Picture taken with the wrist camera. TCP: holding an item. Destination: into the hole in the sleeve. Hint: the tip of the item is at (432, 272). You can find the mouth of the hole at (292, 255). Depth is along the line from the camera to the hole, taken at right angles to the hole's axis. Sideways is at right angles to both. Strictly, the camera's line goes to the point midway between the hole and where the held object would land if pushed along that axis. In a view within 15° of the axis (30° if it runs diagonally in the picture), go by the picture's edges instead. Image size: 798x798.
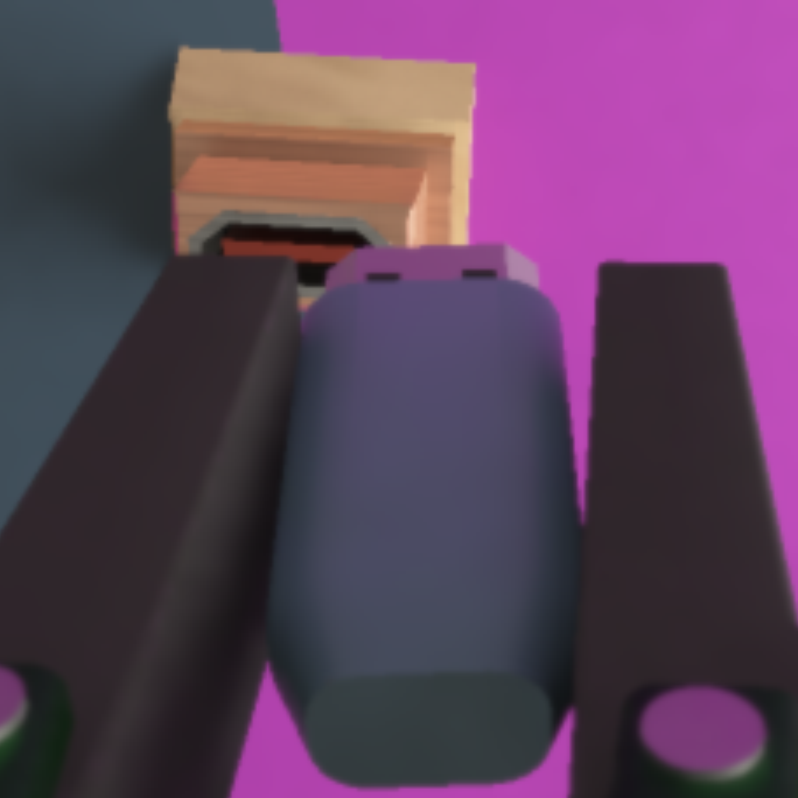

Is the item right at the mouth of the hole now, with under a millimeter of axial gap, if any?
No

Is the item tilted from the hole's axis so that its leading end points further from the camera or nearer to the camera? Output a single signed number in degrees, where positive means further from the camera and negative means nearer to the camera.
-9

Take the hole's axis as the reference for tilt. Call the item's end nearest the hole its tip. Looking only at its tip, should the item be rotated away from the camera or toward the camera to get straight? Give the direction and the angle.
Away from the camera, 9°

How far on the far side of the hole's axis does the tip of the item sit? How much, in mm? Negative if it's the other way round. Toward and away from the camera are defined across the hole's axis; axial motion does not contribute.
-9.8

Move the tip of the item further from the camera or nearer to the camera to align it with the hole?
Further
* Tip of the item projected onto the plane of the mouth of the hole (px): (455, 191)

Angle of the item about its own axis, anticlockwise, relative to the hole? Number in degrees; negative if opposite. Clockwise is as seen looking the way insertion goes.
3

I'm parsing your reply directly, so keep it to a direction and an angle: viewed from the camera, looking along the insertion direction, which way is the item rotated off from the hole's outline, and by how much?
counterclockwise 3°
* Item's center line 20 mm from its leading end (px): (431, 450)
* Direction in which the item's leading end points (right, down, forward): [-0.03, -0.55, 0.84]
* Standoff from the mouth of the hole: 18.4 mm
